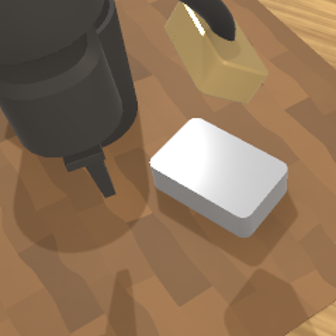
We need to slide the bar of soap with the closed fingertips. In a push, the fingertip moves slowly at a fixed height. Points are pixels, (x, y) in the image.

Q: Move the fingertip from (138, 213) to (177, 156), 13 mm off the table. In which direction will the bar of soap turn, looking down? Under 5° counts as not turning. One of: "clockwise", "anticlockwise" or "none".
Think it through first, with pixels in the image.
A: In the image, it goes mostly up.
The center of mass is at (219, 175).
The push's line passes left of the center of mass.
Pushing up, left of the center of mass, turns it clockwise.
Answer: clockwise
